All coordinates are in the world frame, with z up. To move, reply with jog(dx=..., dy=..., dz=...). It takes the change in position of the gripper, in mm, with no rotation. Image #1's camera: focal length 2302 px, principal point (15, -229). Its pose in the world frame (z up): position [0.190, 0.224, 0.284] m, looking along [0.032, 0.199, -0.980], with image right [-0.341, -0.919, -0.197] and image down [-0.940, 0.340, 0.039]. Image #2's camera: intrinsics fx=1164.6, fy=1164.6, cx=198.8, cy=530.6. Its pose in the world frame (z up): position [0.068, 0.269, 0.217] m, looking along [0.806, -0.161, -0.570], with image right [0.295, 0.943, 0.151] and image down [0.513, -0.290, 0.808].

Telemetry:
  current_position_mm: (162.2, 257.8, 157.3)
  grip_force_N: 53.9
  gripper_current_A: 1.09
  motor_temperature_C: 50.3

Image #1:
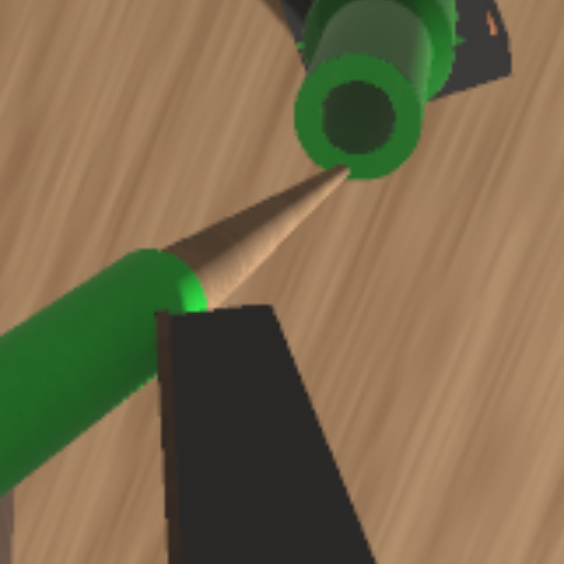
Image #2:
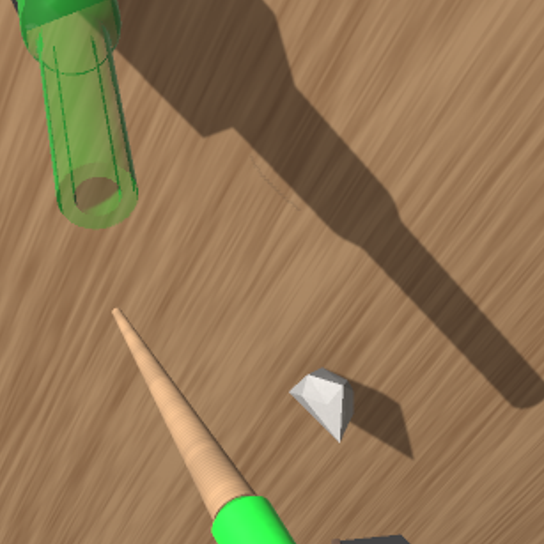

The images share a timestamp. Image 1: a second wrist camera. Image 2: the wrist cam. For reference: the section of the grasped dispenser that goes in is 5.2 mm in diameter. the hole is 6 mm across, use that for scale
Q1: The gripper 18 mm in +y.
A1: jog(dx=0.0, dy=18.0, dz=0.0)
